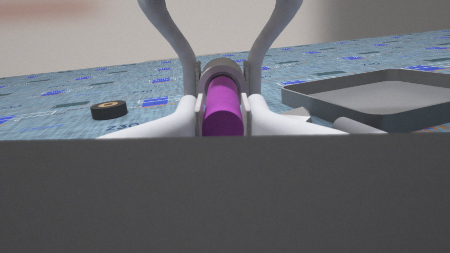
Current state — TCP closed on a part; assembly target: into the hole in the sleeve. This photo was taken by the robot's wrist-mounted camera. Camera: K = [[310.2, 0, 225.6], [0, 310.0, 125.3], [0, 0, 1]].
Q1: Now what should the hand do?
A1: It's lined up and straight, so slide it straight in.
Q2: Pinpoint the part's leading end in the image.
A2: (222, 90)
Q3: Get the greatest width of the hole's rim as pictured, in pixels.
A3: 29 px
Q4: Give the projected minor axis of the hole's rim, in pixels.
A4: 29 px
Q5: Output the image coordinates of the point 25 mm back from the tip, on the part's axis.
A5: (222, 106)
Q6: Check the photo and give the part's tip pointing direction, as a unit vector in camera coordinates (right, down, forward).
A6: [-0.01, -0.36, 0.93]
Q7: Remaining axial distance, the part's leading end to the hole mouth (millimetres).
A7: Unclear when looking along the axis: probably 0 to 4 mm. A side view would help.
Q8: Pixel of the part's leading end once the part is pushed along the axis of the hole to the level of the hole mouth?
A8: (222, 90)
